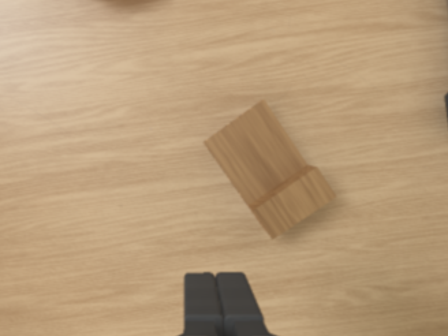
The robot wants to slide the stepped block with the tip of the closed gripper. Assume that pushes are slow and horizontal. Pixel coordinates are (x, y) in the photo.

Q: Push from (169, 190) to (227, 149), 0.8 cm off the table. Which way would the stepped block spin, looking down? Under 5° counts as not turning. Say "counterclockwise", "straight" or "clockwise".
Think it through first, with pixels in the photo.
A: In the photo, it goes mostly right.
The center of mass is at (272, 178).
The push's line passes above the center of mass.
Pushing right, above the center of mass, turns it clockwise.
Answer: clockwise
